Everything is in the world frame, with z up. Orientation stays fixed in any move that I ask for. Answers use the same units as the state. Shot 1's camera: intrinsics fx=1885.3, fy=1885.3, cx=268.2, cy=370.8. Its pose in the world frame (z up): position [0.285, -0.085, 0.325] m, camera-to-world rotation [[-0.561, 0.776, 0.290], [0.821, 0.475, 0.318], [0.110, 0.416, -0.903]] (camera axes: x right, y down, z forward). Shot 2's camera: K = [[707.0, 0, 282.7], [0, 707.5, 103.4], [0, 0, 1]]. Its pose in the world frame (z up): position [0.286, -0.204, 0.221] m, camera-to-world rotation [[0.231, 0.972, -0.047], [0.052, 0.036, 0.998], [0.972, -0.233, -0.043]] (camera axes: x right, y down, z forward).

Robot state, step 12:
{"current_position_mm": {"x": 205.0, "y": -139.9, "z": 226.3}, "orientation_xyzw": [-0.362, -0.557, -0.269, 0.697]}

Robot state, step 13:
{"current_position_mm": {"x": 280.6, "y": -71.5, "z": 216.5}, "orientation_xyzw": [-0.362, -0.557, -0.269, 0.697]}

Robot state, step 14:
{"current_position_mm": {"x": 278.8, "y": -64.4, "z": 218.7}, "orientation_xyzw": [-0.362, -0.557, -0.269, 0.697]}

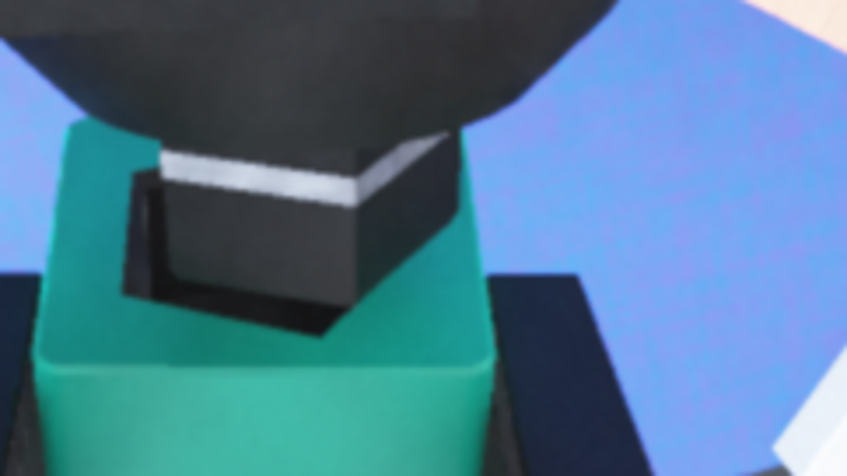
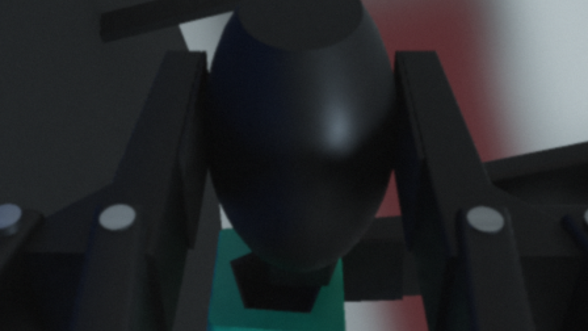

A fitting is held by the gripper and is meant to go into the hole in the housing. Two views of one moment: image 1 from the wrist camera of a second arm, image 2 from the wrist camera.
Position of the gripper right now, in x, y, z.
{"x": 278.8, "y": -64.4, "z": 218.7}

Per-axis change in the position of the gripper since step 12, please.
{"x": 73.8, "y": 75.5, "z": -7.6}

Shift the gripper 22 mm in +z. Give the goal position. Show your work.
Now at {"x": 278.8, "y": -64.4, "z": 218.7}
Move by {"x": 0.0, "y": 0.0, "z": 22.0}
x: 278.8 + 0.0 = 278.8
y: -64.4 + 0.0 = -64.4
z: 218.7 + 22.0 = 240.7
=> {"x": 278.8, "y": -64.4, "z": 240.7}
